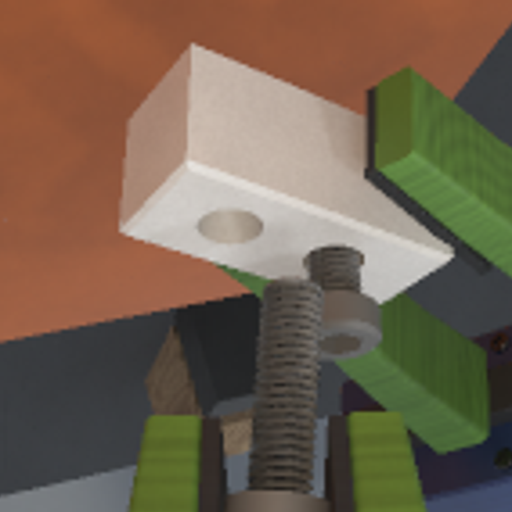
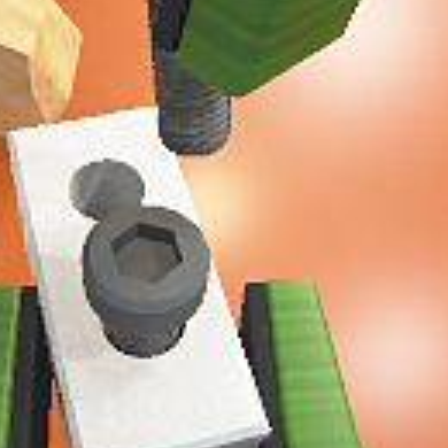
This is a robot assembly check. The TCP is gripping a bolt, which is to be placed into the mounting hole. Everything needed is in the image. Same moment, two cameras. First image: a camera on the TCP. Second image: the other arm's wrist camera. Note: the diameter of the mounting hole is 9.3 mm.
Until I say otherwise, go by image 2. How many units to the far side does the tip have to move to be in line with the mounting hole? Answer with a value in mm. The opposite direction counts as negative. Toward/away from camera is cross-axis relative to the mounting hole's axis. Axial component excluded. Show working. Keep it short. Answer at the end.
Image 2: tip at (194, 131), mounting hole at (106, 189)
Image 1: tip at (293, 290), mounting hole at (230, 227)
Let g be the gap along the axis, d the offset away from image 2's camera, and s the offset to the right in image 2
s ≈ 9.6 mm
In image 2 it looks 5.9 mm out along the axis: 0.59 g + 0.8 d - 0.06 s = 5.9
In image 1 it looks 8.1 mm out along the axis: 0.84 g - 0.4 d - 0.37 s = 8.1
Solving: g = 13.1 mm, d = -1.6 mm
Final answer: 1.6
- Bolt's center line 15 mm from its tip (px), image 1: (285, 400)
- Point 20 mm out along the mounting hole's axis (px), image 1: (229, 357)
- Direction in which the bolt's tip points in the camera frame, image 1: [0.07, -0.88, 0.46]
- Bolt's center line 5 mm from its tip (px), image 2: (193, 98)
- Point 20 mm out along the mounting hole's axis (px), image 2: (104, 73)
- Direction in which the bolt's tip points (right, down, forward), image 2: [0.07, 0.67, 0.74]
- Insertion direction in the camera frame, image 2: [-0.02, 0.64, 0.77]
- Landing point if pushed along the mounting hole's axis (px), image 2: (187, 203)
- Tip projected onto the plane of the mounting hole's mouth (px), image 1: (290, 205)
